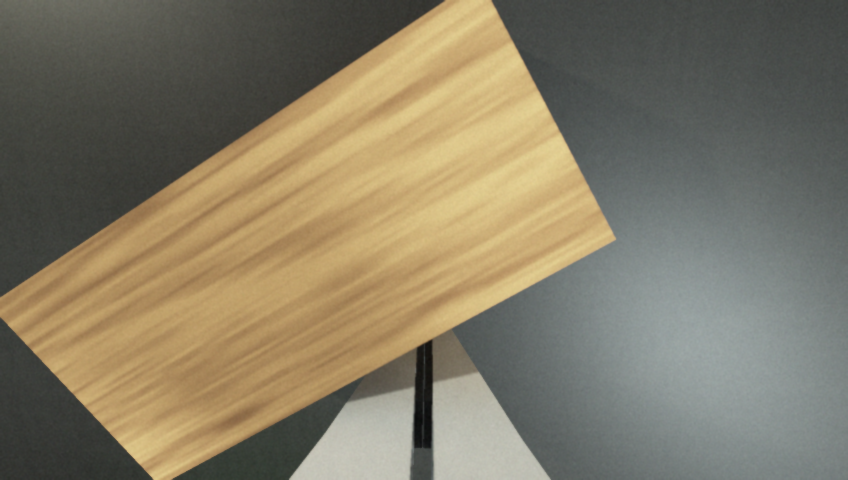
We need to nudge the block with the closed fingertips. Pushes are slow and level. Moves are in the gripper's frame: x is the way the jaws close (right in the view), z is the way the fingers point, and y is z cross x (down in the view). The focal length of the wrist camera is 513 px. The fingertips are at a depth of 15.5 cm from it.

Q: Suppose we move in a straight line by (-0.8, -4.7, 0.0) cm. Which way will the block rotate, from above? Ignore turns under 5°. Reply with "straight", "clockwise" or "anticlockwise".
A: anticlockwise

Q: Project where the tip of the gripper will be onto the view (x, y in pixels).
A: (399, 193)
